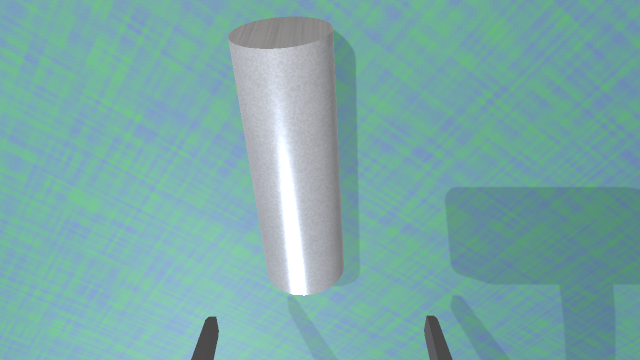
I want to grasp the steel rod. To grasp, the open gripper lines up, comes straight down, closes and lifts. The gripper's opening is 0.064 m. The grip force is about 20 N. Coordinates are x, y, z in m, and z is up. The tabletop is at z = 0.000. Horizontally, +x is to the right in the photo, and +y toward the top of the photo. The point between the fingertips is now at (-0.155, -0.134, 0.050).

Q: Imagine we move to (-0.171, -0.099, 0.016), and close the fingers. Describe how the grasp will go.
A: It's held firmly, and lifts cleanly.

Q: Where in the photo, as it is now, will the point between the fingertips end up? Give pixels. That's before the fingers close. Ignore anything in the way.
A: (272, 170)

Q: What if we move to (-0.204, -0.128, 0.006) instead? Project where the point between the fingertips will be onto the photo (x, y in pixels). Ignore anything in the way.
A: (188, 219)

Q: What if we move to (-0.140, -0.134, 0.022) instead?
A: (363, 260)

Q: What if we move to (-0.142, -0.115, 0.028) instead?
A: (359, 229)
